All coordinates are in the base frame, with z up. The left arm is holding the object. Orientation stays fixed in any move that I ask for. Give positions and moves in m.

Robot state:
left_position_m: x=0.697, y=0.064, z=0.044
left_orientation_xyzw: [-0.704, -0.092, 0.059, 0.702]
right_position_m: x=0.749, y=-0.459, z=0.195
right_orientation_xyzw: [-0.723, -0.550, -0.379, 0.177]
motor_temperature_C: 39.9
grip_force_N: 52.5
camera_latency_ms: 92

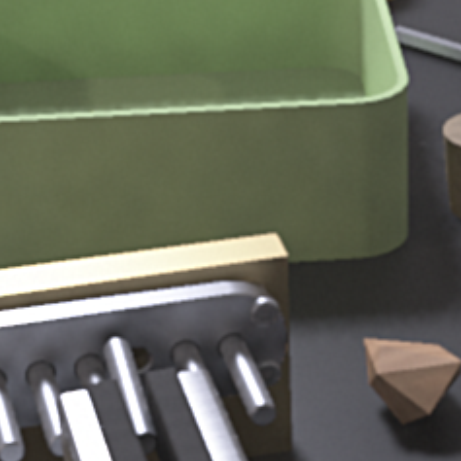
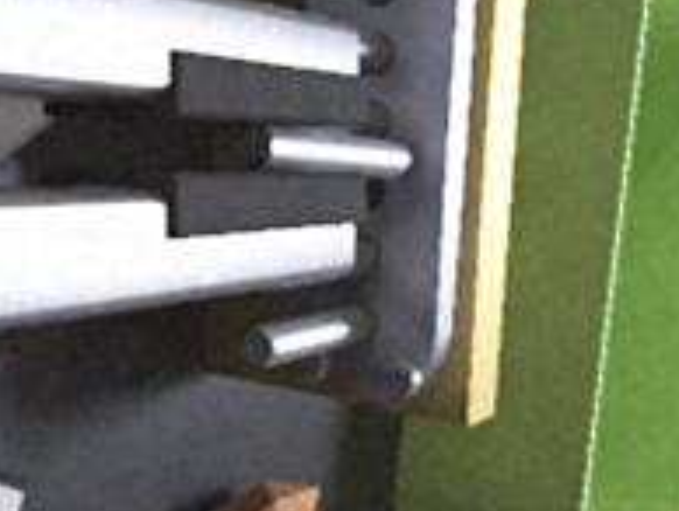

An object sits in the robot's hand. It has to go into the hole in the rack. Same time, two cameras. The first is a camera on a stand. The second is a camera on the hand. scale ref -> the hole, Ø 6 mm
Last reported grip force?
52.5 N
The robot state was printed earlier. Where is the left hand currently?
x=0.697, y=0.064, z=0.044
